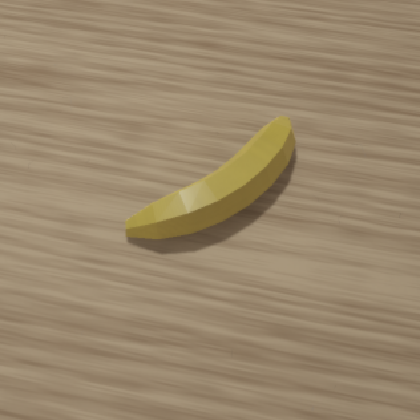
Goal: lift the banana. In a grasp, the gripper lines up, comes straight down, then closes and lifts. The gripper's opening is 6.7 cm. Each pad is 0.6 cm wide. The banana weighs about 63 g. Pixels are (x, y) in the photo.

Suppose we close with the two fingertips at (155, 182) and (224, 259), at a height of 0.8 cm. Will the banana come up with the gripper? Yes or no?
Yes
